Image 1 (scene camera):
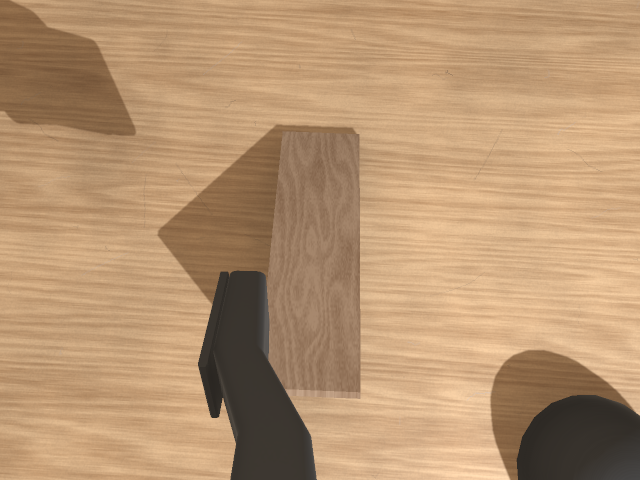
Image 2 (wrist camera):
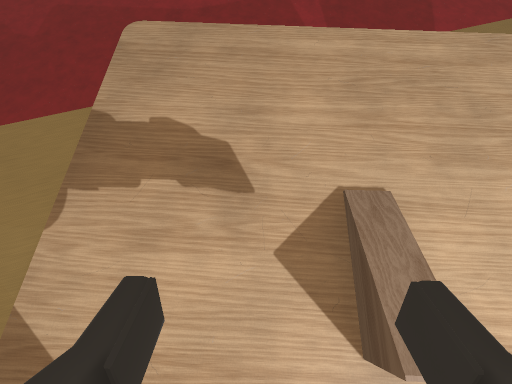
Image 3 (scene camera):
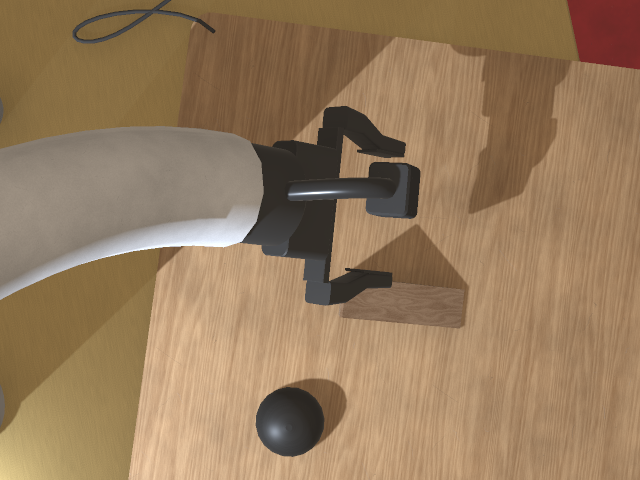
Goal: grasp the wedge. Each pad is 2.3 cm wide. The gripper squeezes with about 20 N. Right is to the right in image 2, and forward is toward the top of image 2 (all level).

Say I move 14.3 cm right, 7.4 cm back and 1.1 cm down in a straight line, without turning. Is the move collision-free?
Yes
